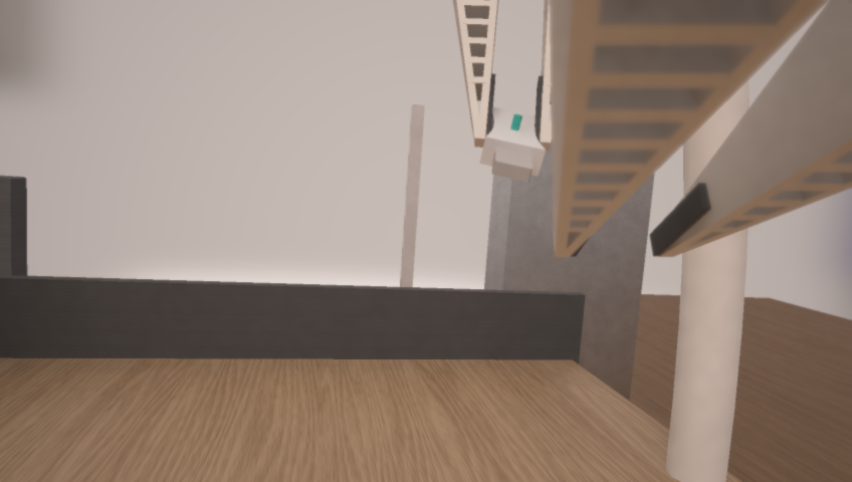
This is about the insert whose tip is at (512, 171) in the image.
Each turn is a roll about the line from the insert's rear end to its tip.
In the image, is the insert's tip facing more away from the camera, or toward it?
toward

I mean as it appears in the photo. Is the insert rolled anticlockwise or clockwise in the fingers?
clockwise

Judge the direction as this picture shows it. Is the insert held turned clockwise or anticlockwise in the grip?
clockwise

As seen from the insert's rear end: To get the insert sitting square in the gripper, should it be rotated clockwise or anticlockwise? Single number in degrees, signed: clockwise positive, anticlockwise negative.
9

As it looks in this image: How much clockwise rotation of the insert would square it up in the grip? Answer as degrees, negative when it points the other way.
-9
